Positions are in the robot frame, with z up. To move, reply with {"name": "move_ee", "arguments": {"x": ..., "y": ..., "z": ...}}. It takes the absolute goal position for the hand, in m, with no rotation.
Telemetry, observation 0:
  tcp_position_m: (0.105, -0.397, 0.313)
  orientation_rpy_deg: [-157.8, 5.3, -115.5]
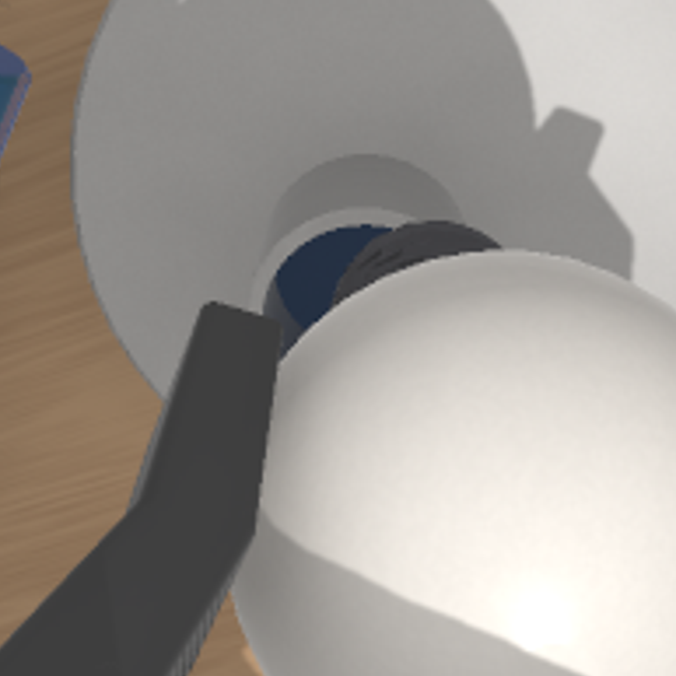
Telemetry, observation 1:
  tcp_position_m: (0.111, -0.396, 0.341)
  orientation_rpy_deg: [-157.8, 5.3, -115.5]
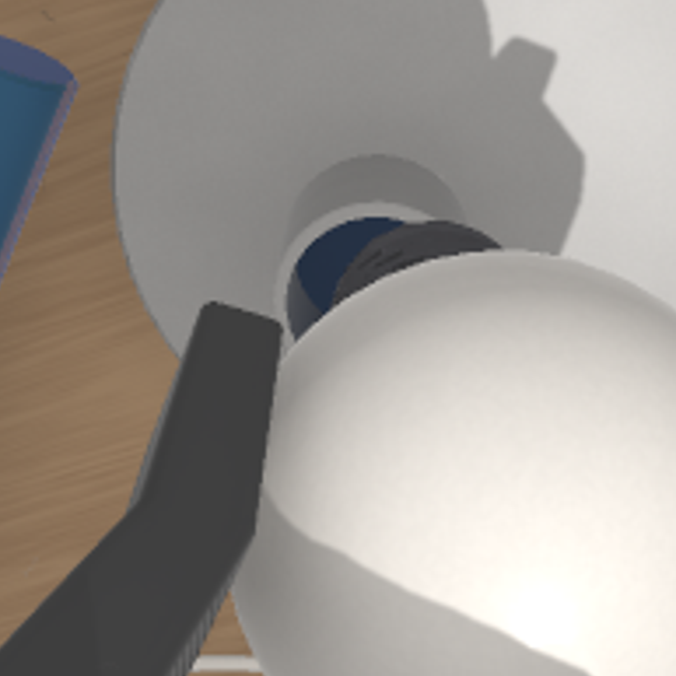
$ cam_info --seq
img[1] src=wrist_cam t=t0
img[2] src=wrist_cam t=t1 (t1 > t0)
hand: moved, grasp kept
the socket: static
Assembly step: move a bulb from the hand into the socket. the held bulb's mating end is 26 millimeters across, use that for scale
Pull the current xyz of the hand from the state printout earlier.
(0.111, -0.396, 0.341)
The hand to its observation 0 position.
{"name": "move_ee", "arguments": {"x": 0.105, "y": -0.397, "z": 0.313}}
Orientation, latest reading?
[-157.8, 5.3, -115.5]
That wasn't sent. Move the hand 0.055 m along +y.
{"name": "move_ee", "arguments": {"x": 0.111, "y": -0.341, "z": 0.341}}
